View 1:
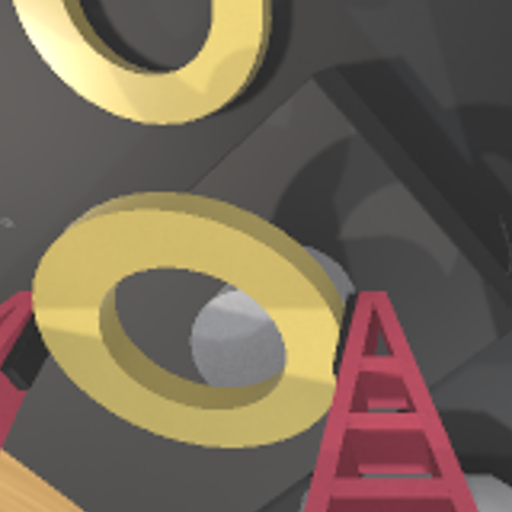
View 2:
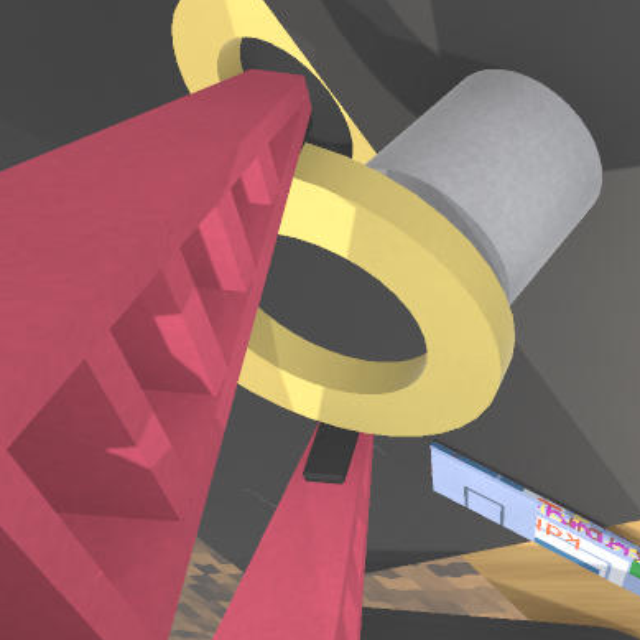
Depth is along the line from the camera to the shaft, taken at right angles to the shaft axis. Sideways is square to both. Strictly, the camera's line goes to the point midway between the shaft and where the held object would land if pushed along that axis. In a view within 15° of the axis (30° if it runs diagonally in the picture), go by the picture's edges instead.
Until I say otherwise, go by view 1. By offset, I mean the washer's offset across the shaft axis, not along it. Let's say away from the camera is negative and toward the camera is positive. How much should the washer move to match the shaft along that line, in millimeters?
-2.8 mm

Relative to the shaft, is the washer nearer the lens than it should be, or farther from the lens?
Nearer

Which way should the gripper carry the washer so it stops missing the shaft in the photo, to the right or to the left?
It should carry it to the right.

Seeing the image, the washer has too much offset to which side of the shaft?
The left

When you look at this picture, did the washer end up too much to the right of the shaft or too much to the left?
left

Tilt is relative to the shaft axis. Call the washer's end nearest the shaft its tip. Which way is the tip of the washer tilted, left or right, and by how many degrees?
Left, 8.2 degrees

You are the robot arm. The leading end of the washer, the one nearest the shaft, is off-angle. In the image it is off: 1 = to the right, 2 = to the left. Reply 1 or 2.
2

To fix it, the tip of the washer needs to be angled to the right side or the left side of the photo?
It needs to be angled to the right side.

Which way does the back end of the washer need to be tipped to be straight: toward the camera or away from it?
The back end needs to be tipped toward the camera.

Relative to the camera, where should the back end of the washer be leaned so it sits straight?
Toward the camera

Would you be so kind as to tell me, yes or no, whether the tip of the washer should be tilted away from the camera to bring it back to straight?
Yes
